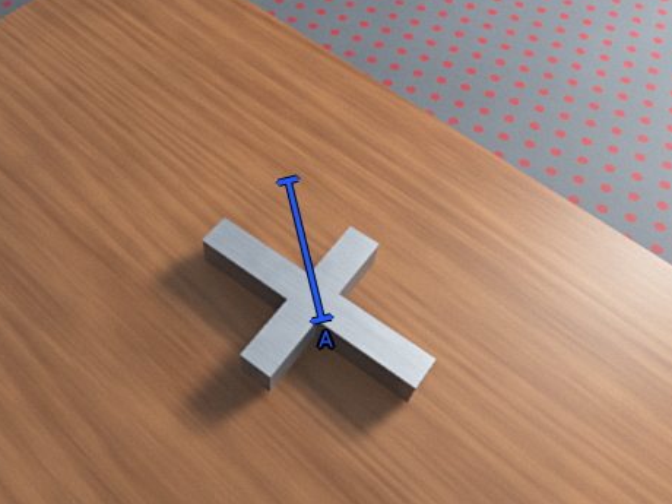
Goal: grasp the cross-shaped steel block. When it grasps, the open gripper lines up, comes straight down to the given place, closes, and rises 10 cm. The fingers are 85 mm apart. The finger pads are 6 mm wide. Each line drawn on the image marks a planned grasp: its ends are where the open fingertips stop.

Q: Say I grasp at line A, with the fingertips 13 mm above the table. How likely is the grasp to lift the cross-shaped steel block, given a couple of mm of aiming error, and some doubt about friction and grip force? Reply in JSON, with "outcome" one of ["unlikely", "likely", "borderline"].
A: {"outcome": "unlikely"}
